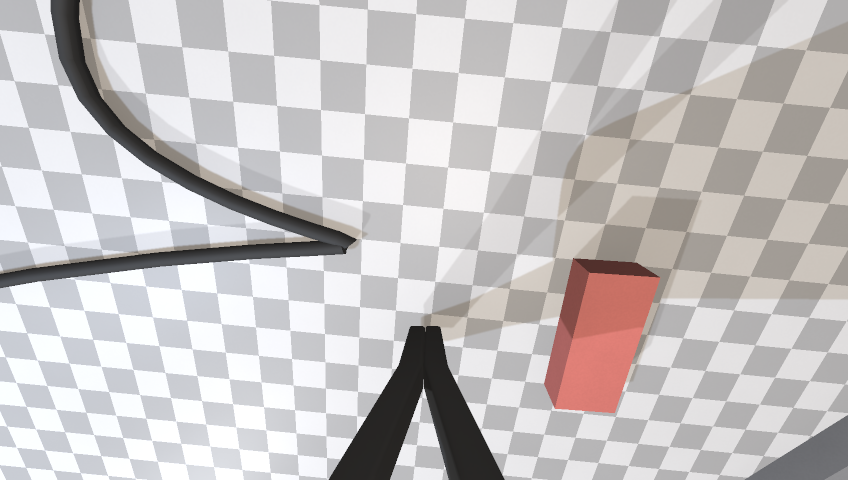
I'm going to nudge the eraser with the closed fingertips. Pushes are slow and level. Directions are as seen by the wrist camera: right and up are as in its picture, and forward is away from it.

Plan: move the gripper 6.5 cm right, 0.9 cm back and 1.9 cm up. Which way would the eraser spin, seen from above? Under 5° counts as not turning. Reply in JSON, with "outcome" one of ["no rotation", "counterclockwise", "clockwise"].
{"outcome": "clockwise"}
